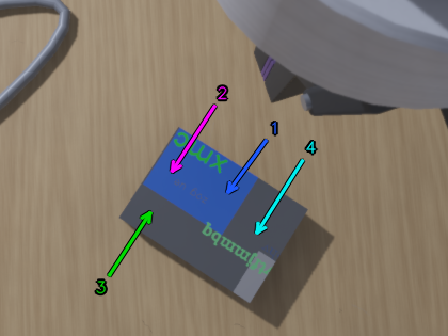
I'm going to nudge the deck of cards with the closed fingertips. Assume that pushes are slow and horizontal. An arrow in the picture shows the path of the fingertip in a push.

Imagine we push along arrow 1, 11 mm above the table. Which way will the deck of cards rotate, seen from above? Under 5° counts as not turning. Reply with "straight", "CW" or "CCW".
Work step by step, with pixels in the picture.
The push goes from (265, 140) to (228, 191).
In the picture, it goes mostly down.
The center of mass is at (212, 214).
The push's line passes through the center of mass.
Pushing down, through the center of mass, slides it with almost no turn.
Answer: straight
